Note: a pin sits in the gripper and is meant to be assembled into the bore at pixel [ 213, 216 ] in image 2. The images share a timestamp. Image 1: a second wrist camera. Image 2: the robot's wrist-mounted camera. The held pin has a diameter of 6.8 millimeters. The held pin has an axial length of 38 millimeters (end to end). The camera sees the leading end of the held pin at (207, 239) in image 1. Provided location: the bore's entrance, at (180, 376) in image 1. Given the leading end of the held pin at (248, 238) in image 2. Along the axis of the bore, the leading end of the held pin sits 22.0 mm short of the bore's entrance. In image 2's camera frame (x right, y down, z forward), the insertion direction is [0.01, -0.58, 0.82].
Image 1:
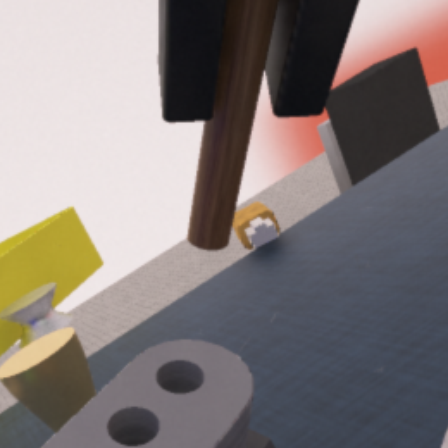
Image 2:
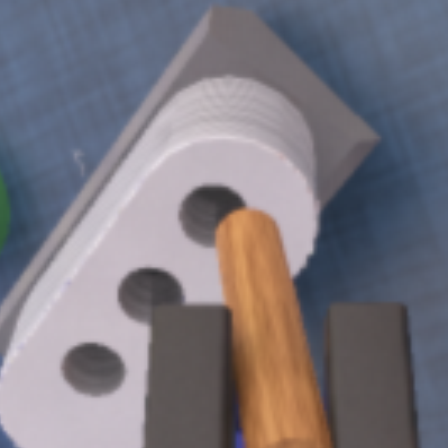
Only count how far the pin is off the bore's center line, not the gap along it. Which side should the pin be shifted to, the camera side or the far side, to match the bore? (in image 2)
The far side, 8.9 mm.

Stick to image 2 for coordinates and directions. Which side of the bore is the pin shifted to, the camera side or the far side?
The camera side, 8.9 mm.

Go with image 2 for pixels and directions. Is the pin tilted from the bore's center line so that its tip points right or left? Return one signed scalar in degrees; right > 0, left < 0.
-6.4

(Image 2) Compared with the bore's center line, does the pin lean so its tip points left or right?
Left
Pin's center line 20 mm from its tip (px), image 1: (231, 108)
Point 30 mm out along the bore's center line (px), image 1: (182, 221)
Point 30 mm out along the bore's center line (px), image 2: (200, 351)
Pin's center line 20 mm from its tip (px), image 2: (268, 344)
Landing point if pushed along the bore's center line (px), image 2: (252, 151)
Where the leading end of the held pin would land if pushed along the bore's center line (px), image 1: (202, 344)

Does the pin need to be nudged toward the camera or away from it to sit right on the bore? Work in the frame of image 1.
Toward it
